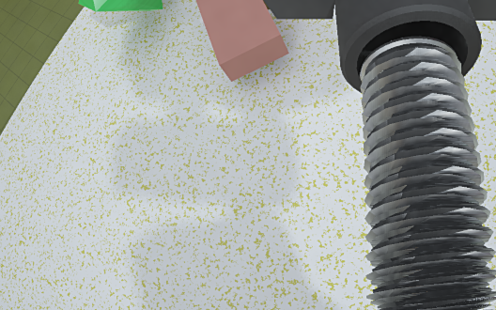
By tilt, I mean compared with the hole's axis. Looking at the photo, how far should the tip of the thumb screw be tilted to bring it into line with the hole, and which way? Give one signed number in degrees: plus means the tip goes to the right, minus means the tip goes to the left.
-3°
